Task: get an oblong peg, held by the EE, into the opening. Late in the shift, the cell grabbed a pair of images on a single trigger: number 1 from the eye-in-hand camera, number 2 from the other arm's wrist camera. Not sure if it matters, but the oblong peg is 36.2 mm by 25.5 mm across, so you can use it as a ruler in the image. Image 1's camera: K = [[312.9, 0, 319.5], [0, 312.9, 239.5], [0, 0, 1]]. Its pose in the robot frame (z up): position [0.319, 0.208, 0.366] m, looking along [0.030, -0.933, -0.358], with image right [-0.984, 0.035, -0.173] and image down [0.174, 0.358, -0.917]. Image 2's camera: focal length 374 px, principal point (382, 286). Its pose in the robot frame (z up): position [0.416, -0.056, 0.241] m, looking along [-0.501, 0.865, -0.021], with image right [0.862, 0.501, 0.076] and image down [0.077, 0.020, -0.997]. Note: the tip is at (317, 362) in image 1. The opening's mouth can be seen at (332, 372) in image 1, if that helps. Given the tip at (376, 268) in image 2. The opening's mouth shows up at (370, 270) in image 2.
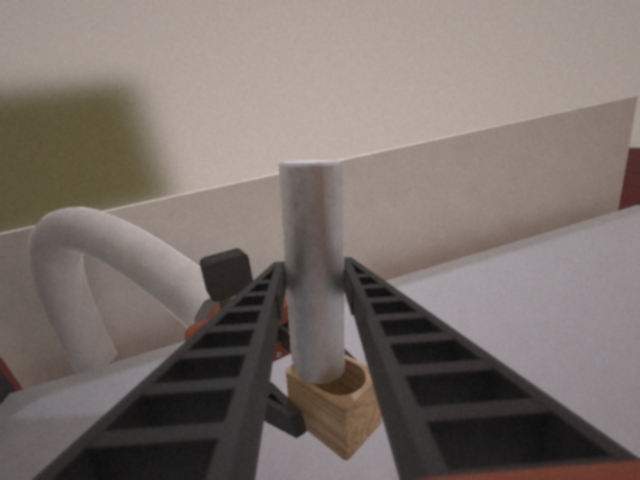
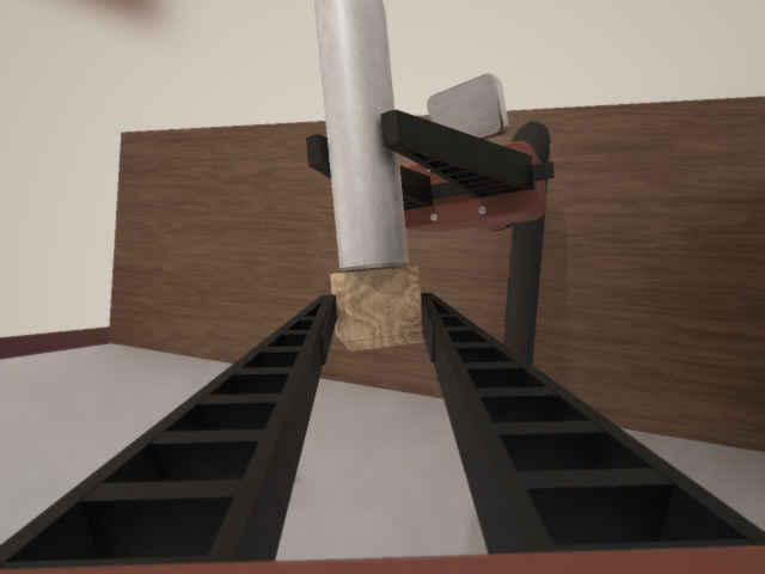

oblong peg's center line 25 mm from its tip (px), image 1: (315, 320)
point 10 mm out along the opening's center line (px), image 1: (331, 355)
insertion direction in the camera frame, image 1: [0.05, 0.96, 0.26]
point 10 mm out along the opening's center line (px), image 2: (368, 247)
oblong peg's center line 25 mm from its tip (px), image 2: (370, 207)
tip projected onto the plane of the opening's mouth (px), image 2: (376, 270)
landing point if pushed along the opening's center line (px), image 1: (317, 363)

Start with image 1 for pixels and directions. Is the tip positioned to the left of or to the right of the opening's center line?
left

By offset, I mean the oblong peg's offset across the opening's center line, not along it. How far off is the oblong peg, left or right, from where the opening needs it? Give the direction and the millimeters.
8 mm left

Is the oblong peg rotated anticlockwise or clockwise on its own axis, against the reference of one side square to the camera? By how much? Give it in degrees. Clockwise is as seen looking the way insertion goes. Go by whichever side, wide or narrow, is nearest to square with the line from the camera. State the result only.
17° anticlockwise

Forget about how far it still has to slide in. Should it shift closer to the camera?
Yes

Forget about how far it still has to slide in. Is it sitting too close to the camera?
No

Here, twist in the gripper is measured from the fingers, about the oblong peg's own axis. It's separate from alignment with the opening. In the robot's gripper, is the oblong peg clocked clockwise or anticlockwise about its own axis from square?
anticlockwise

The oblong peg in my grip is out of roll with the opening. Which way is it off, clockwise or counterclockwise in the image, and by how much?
Clockwise, by 28°.

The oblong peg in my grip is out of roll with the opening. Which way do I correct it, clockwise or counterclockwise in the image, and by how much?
Counterclockwise, by 28°.

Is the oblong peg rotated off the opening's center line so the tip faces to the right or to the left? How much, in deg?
1° left

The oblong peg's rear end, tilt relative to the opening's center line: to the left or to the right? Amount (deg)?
1° right

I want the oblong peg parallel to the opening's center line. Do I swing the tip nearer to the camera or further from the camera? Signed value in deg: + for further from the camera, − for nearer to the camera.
-1

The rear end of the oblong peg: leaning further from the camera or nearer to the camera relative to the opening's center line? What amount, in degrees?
1° nearer

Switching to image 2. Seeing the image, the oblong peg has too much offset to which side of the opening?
The right

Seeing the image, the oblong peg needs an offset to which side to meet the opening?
The left
